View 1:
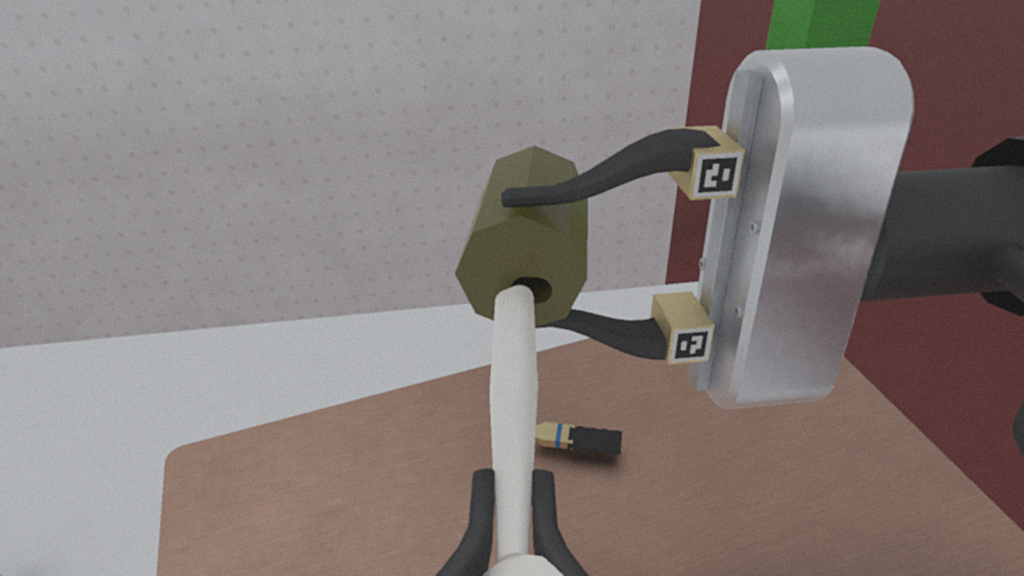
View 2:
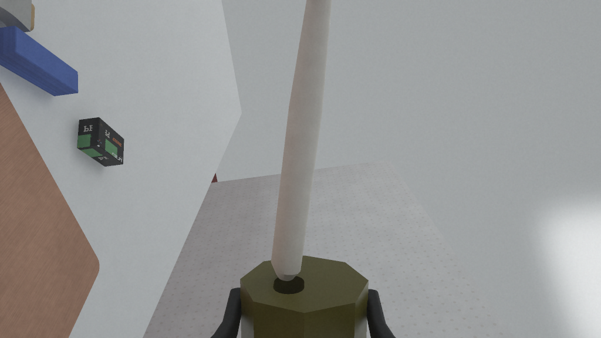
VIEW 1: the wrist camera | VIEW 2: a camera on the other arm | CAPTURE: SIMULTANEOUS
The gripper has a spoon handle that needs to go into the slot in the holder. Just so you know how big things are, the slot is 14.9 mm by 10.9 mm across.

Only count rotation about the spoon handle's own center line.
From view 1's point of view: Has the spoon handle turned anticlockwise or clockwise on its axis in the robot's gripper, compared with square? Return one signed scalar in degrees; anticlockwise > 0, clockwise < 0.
24
